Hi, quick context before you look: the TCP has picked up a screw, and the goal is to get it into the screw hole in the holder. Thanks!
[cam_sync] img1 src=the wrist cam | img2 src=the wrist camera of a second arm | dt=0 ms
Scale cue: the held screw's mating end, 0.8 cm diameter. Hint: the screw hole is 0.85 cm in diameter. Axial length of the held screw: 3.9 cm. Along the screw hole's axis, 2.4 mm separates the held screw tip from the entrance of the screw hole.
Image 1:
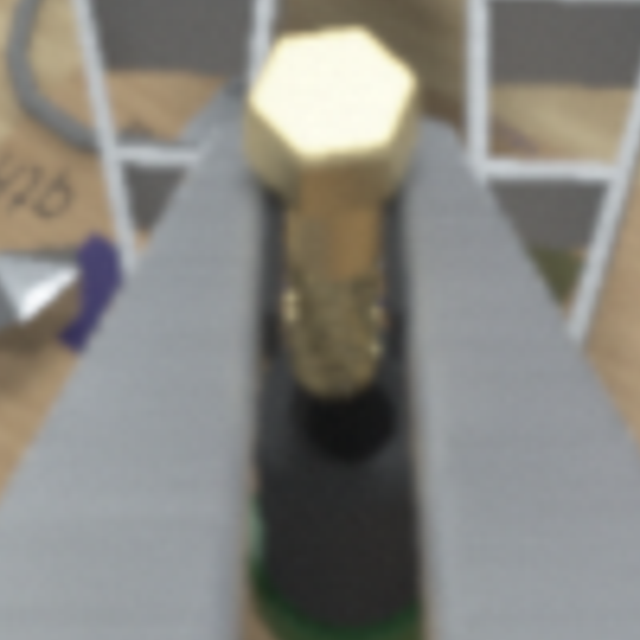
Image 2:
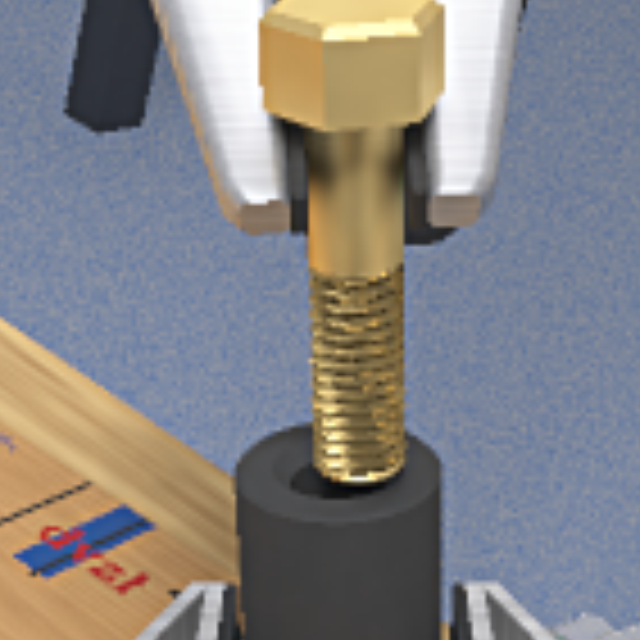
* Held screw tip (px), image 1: (333, 357)
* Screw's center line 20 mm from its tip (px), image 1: (333, 230)
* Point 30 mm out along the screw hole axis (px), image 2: (330, 133)
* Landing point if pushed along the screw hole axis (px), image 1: (333, 372)
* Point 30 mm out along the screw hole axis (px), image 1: (353, 215)
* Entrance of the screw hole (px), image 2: (338, 466)
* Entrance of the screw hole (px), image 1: (351, 410)
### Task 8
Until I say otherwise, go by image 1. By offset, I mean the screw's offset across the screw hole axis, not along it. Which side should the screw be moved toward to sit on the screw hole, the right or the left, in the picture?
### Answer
right
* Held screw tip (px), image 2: (359, 461)
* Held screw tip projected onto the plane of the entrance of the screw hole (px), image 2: (359, 486)
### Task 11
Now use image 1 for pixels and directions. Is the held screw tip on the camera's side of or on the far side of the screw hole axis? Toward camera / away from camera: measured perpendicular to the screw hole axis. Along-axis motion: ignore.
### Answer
Far side
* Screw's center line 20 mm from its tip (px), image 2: (355, 241)
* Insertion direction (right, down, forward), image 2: [0.02, 0.84, 0.54]
